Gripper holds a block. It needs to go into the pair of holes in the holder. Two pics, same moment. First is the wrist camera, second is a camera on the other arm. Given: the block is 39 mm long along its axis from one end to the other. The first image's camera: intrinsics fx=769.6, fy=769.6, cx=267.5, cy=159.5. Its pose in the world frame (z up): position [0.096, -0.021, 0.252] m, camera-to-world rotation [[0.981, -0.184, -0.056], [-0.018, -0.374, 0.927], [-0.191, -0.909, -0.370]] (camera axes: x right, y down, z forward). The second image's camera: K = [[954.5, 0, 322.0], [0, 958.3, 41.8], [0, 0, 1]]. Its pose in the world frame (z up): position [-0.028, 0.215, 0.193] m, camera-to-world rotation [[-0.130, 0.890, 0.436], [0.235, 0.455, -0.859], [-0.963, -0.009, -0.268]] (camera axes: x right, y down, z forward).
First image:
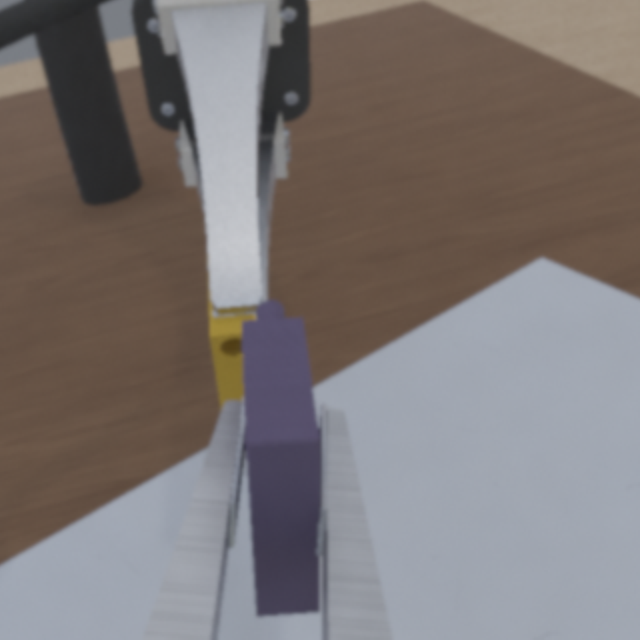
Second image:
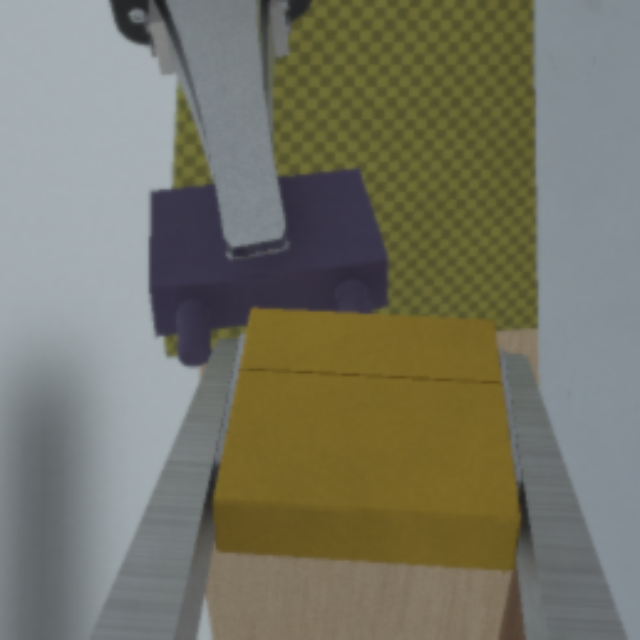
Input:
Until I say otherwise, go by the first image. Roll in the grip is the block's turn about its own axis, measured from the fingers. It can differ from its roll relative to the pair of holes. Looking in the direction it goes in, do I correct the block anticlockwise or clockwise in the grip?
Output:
clockwise
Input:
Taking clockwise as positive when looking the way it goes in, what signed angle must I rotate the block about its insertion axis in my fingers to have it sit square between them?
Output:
4°
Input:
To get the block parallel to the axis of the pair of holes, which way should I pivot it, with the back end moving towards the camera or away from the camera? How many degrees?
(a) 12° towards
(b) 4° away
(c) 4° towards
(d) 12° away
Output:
d
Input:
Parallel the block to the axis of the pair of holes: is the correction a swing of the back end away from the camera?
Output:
Yes
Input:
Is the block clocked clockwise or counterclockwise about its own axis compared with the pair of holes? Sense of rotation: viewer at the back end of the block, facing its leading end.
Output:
Clockwise
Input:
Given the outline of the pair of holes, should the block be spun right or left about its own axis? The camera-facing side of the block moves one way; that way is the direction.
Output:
Left
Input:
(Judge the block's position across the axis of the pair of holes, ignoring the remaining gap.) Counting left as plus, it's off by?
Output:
-7.2 mm
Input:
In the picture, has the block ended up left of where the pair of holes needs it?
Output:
No
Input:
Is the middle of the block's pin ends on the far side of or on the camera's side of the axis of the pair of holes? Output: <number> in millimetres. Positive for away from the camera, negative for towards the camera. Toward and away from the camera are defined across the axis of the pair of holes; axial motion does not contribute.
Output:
-14.5
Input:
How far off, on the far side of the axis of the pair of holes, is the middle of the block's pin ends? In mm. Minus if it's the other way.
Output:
-14.5
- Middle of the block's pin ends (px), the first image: [271, 362]
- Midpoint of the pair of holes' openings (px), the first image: [238, 385]
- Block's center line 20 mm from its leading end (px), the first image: [278, 440]
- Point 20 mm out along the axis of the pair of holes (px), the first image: [243, 473]
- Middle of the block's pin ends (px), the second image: [279, 346]
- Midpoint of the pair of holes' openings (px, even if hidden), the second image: [371, 338]
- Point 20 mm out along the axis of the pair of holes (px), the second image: [373, 252]
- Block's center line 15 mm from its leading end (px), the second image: [269, 283]
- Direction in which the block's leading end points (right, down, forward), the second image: [0.15, 0.44, -0.89]
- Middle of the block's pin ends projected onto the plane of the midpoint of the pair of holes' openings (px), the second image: [275, 370]
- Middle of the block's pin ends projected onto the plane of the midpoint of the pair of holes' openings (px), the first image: [269, 341]
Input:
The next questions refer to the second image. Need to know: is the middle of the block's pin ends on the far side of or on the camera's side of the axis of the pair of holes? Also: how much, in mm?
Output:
8.4 mm to the far side
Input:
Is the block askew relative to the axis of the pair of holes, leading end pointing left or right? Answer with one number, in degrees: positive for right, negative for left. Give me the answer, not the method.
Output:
12
